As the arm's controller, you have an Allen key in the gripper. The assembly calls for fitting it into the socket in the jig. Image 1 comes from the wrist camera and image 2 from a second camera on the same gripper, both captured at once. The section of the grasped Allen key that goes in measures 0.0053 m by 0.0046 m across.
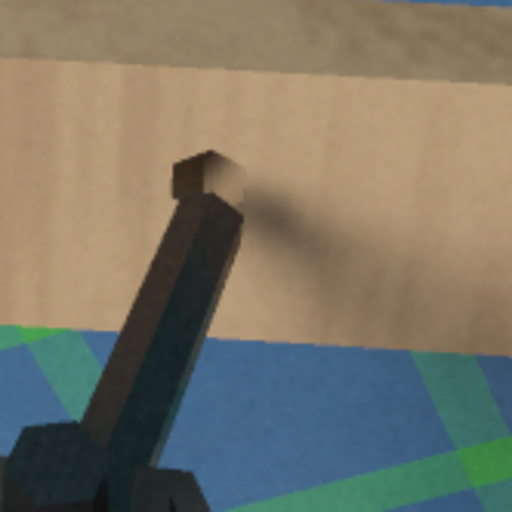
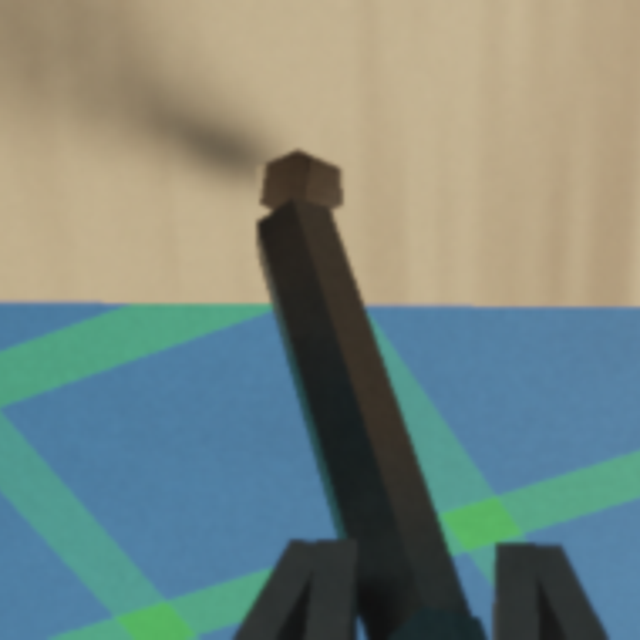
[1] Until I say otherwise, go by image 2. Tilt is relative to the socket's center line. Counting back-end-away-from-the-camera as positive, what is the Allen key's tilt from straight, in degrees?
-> -3 degrees
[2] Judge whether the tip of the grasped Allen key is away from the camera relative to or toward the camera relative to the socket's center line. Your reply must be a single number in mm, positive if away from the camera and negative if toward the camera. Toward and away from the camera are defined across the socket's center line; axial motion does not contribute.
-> 0.0
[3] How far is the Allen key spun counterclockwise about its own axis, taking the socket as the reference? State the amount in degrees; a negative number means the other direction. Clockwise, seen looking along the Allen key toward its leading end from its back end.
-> -1
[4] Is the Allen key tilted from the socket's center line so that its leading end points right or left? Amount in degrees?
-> Left, 17 degrees
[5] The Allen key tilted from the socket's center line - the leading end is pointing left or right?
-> Left
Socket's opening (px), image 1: (208, 182)
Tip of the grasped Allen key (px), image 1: (211, 218)
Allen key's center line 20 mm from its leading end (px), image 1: (122, 436)
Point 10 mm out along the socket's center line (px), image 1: (213, 281)
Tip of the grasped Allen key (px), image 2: (292, 227)
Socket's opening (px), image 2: (300, 186)
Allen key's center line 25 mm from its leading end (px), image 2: (400, 568)
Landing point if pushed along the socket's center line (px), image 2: (298, 186)
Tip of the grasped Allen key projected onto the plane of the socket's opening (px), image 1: (209, 183)
